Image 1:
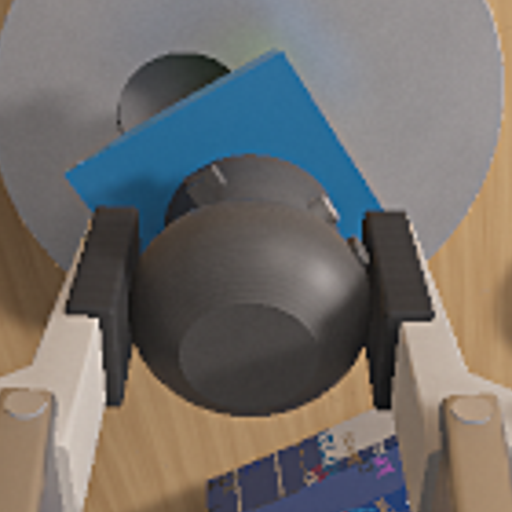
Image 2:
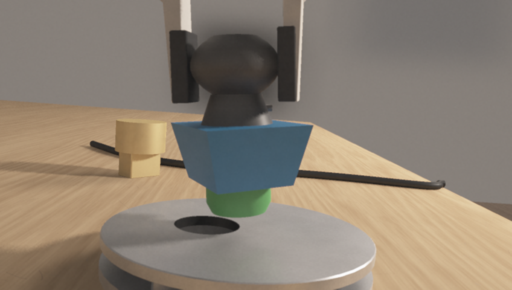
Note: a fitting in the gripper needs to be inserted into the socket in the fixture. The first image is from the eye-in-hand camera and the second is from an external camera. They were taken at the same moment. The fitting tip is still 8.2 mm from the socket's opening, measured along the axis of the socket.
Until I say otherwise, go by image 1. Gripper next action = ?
Swing the fitting's back end 5° to the right, pivoting on its tip. Shift the fitting 13.2 mm to the left and 3.9 mm nearer to the camera. Then push it straight in.
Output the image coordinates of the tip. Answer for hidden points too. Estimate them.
(251, 140)
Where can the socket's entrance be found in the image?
(183, 115)
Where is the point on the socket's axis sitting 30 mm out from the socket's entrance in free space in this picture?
(187, 179)
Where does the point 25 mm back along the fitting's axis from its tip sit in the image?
(251, 200)
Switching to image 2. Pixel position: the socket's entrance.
(207, 224)
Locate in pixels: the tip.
(238, 210)
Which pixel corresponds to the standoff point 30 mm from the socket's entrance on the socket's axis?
(211, 154)
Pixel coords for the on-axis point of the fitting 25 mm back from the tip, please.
(237, 150)
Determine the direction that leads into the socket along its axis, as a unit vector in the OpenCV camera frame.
[-0.07, 0.99, 0.12]
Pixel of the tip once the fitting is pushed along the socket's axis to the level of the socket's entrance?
(237, 229)
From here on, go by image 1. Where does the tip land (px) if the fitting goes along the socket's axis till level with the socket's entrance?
(248, 124)
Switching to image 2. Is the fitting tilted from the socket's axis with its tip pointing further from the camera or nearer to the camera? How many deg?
0°
